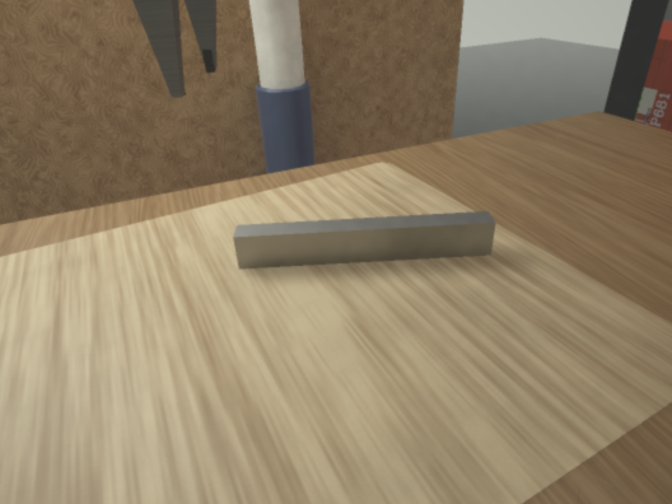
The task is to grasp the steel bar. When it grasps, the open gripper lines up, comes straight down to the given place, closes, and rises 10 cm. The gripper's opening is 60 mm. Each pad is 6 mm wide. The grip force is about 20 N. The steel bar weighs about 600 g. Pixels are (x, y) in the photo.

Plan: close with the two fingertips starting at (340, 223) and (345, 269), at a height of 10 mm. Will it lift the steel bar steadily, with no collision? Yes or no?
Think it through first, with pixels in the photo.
Way in: clear.
The fingers overlap it by 16 mm from their tips.
Width at the pads: 16 mm
Once gripped, the pads press on it head-on.
Weight: about 600 g
Center of mass: (363, 240), 15 mm horizontally from the middle of where it's gripped
The pads can hold that.
Answer: Yes
